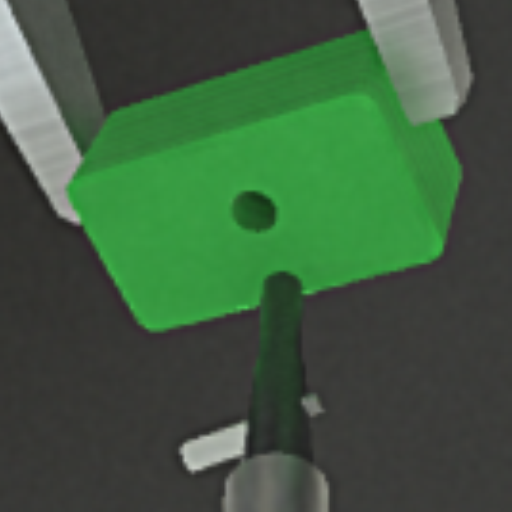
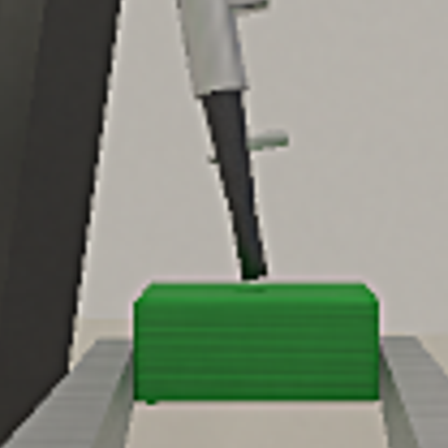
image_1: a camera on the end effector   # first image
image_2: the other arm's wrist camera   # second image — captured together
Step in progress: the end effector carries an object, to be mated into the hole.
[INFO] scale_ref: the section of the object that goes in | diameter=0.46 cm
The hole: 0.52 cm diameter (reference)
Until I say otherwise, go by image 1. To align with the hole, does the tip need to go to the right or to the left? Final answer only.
Left
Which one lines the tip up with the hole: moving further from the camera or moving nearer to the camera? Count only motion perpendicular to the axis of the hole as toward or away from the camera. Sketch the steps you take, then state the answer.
Image 1: tip at (282, 287), hole at (253, 211)
Image 2: tip at (255, 279), hole at (249, 289)
Let g be the gap along the axis, d the offset away from image 1's camera, and s the offset to the right in image 1
s ≈ 5.9 mm
In image 1 it looks 6.4 mm out along the axis: 0.58 g + 0.81 d - 0.02 s = 6.4
In image 2 it looks 1.7 mm out along the axis: 0.99 g + 0.09 d + 0.08 s = 1.7
Solving: g = 0.5 mm, d = 7.7 mm
So: Nearer
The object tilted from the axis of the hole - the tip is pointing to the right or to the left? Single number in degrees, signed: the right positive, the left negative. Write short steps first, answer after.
Tip at (282, 287)
30 mm back along its center line: (277, 476)
If it were straight, that would be at (213, 470)
The difference has a component of 60.9 px to the right
At about 10.65 px/mm, that's 60.9 / 10.65 = 5.7 mm
Its back end leans asin(5.7 / 30) = 11° that way, so its tip points to the left
So: -11
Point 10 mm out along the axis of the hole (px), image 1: (231, 264)
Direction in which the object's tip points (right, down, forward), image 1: [0.03, -0.54, 0.84]
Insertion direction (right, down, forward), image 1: [0.23, -0.52, 0.82]
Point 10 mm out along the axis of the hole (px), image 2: (249, 227)
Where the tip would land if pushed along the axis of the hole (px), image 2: (255, 282)
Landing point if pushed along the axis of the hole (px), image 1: (283, 284)
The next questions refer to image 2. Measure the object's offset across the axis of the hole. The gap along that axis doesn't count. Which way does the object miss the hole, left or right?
right
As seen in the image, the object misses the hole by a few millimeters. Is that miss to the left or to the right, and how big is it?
To the right, 1.0 mm
